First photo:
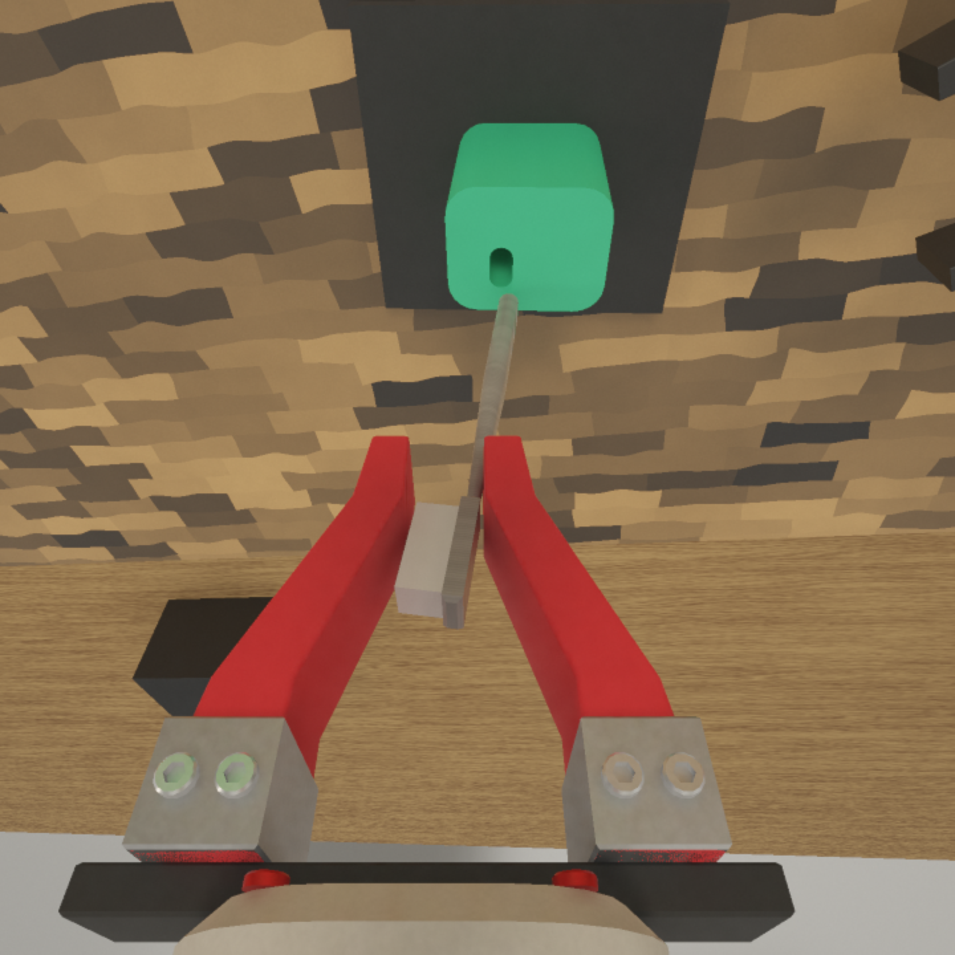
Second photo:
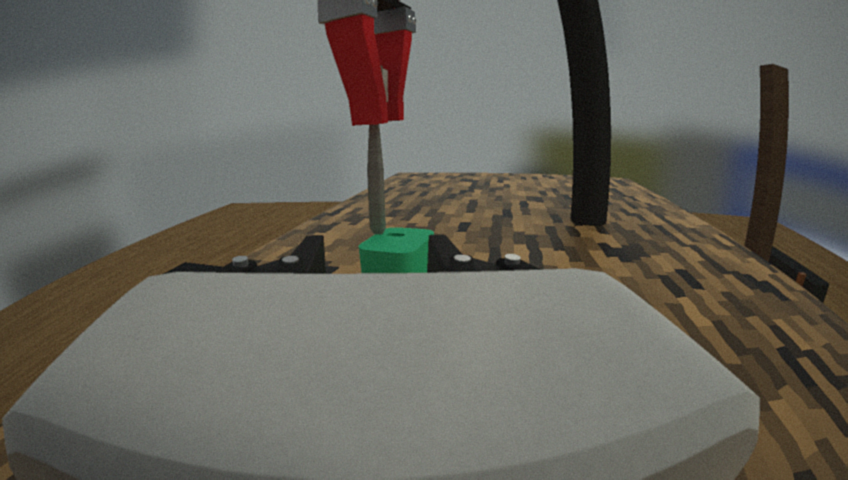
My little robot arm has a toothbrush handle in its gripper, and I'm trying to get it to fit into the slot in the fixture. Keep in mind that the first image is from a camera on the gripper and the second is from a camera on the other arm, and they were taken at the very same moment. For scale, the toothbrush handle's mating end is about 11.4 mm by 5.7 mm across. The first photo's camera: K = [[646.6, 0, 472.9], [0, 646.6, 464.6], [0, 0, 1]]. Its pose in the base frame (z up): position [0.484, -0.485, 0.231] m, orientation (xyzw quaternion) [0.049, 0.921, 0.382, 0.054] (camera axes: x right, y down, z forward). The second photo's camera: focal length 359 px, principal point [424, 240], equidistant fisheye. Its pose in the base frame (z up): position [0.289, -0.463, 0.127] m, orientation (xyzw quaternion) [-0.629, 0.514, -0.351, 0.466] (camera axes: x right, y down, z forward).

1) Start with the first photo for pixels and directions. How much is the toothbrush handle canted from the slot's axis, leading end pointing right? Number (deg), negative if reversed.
4
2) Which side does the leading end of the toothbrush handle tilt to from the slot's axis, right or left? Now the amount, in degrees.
Right, 4°
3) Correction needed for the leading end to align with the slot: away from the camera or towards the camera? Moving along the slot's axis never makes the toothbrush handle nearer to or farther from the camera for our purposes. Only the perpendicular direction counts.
Towards
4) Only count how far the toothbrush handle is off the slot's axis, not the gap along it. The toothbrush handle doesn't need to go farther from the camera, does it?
No, it doesn't.
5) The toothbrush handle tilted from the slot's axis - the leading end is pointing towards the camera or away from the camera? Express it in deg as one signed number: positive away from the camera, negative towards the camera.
0
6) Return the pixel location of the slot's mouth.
[501, 268]
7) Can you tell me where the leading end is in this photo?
[509, 303]
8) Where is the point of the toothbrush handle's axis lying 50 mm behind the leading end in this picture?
[489, 411]
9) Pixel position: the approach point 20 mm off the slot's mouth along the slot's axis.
[498, 304]
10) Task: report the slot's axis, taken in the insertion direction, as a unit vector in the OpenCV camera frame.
[0.06, -0.71, 0.70]
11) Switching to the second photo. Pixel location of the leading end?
[378, 233]
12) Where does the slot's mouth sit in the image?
[395, 234]
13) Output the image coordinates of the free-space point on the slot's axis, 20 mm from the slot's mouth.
[393, 204]
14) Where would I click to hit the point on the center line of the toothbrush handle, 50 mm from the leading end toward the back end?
[374, 156]
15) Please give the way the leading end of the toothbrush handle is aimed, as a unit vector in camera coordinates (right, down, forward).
[0.02, 0.97, 0.25]
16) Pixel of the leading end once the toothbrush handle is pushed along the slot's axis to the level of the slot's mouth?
[378, 234]
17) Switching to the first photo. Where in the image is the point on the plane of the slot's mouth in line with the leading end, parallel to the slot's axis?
[509, 302]
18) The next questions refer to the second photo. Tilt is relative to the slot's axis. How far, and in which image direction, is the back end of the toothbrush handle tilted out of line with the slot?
2° to the right
